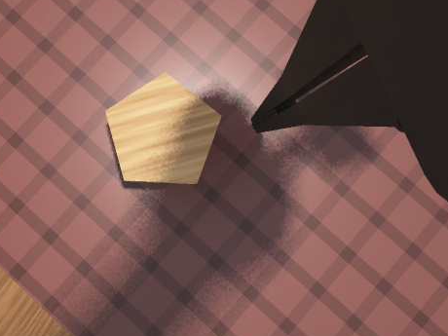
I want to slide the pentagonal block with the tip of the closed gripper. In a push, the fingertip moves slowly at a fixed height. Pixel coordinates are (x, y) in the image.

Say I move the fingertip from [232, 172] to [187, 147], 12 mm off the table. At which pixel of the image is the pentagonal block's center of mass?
[162, 135]

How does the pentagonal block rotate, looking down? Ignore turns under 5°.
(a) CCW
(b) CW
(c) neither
c
